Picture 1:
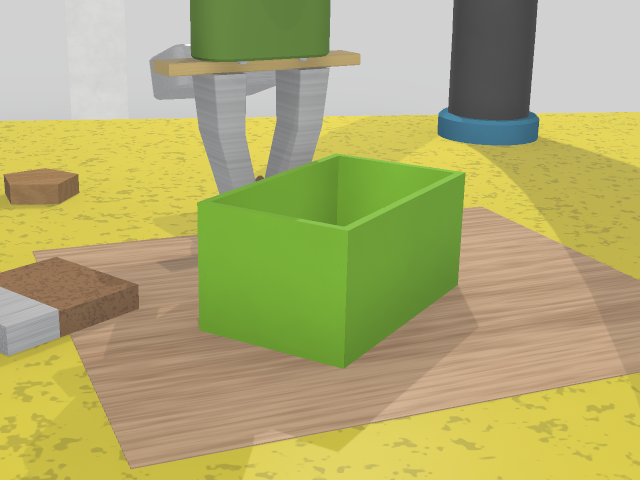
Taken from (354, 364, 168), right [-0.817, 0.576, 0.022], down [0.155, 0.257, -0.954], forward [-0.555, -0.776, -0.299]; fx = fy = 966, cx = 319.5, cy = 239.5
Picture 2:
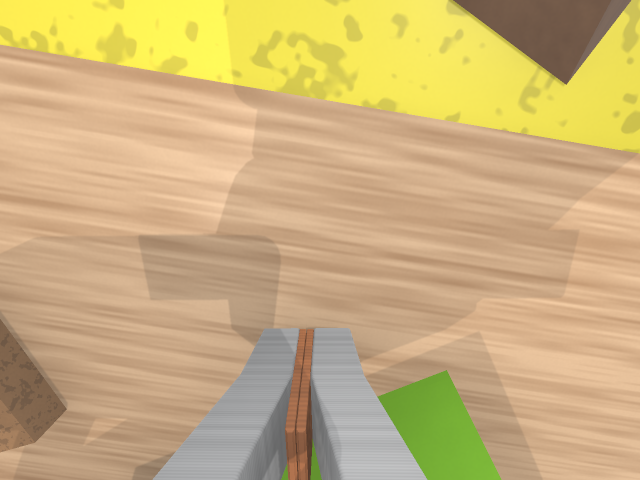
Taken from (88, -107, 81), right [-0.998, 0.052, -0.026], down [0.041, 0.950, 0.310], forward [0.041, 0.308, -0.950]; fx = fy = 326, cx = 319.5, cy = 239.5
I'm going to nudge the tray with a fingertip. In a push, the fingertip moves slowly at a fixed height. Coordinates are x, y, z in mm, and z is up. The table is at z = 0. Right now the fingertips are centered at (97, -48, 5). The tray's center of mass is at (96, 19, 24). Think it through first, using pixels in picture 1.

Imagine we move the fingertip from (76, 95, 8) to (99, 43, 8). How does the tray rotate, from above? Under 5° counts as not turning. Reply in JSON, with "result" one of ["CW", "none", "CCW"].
Center of mass: (338, 258)
Path: (481, 335) to (363, 308)
Looking along the push, its line passes 13 mm left of the center of mass.
Pushing on the left turns it clockwise.
Answer: {"result": "CW"}
